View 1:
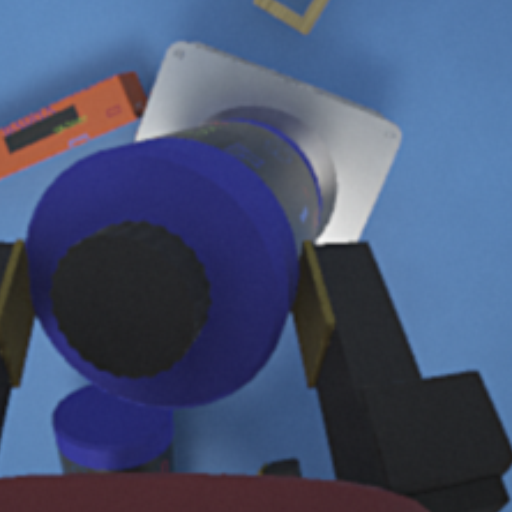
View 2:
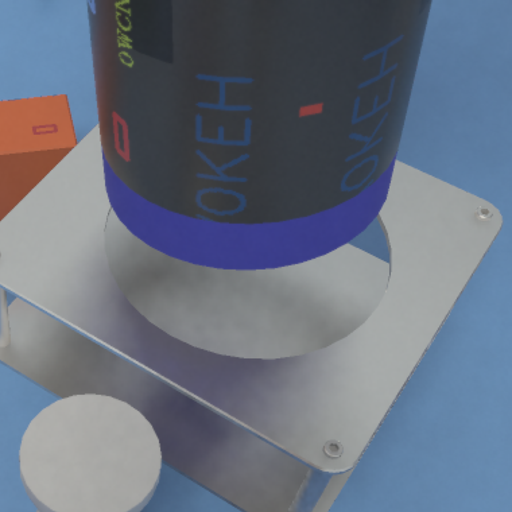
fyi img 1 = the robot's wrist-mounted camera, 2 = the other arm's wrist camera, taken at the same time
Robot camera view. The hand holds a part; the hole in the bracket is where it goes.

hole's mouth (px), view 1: (252, 190)
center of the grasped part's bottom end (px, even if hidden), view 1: (238, 201)
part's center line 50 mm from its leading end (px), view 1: (201, 235)
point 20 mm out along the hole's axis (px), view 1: (249, 203)
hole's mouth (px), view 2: (246, 240)
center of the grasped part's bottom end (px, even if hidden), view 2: (244, 176)
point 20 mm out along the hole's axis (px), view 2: (262, 180)
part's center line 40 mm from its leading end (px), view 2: (253, 8)
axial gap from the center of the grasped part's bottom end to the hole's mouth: 0.0196 m
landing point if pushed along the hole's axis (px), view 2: (230, 235)
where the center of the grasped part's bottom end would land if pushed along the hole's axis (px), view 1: (242, 188)

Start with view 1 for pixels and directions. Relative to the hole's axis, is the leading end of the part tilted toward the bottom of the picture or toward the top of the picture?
down

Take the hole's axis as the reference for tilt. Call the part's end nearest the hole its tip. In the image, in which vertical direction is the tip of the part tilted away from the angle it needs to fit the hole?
Down

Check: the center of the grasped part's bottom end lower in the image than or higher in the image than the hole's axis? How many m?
higher, 0.0005 m

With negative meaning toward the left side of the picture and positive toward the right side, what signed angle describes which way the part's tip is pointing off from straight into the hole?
+7°

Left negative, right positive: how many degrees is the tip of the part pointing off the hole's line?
7°

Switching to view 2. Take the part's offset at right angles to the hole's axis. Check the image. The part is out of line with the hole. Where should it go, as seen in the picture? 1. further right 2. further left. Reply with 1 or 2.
1

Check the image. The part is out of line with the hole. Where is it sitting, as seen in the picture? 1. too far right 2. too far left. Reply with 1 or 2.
2
